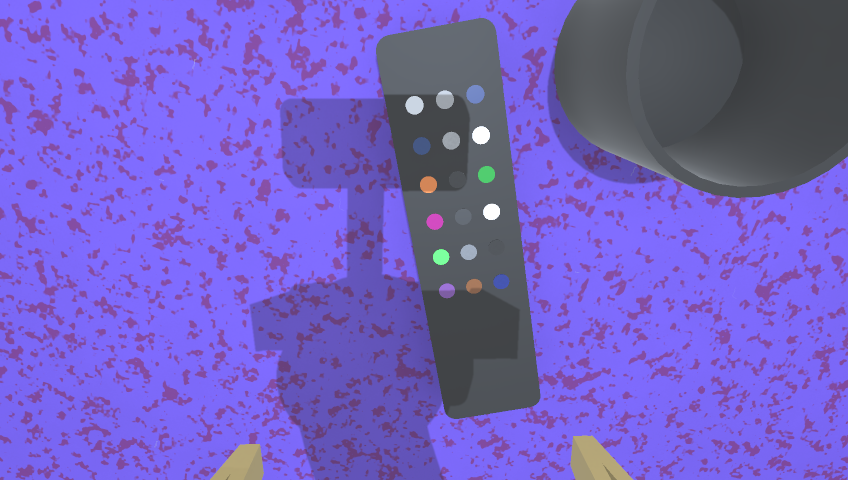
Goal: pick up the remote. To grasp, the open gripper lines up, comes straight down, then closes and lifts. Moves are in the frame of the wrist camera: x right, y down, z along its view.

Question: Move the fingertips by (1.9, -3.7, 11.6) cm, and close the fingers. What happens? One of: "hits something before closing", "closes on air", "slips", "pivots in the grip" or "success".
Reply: closes on air

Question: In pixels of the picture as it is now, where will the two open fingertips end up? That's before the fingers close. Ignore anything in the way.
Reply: (392, 255) and (537, 252)
